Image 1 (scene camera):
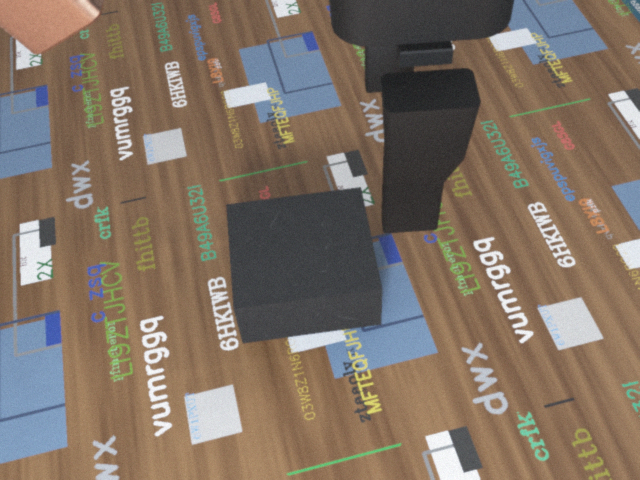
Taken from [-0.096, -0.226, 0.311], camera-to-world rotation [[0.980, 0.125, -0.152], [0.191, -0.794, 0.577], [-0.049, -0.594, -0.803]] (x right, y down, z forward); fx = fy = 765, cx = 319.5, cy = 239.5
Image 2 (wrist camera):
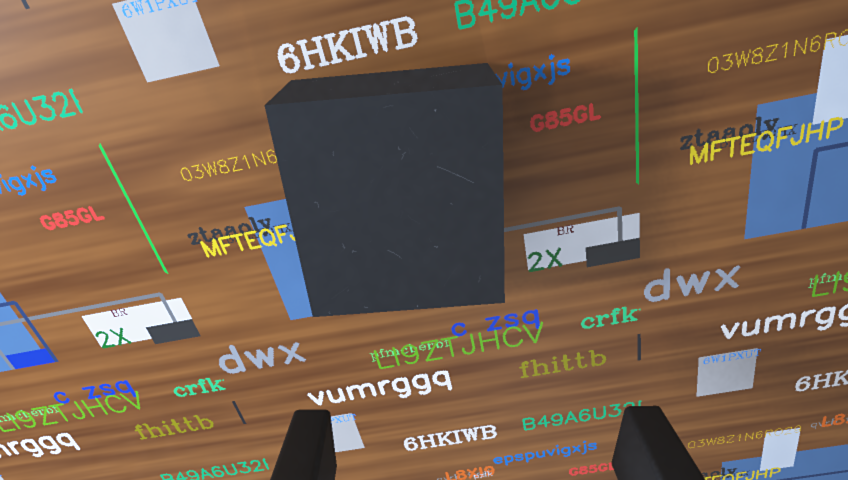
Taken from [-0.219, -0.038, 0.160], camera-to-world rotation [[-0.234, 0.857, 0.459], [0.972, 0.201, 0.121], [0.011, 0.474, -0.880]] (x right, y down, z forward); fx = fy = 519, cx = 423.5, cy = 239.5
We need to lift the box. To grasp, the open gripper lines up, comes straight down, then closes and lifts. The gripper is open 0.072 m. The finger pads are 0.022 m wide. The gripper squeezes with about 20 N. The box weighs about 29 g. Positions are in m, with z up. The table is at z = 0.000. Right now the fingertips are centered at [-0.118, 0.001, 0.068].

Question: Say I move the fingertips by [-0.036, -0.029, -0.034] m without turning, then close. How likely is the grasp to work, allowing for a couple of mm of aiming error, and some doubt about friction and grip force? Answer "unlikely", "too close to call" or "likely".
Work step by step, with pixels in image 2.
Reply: Open fingertips: [266, 230] and [530, 227]
Their height above the table: 0.034 m
Way in: clear.
Between the pads: nothing. They close 0.003 m short of it.
Answer: unlikely

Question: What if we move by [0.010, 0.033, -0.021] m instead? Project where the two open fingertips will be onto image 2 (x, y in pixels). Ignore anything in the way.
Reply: [445, 423] and [679, 420]
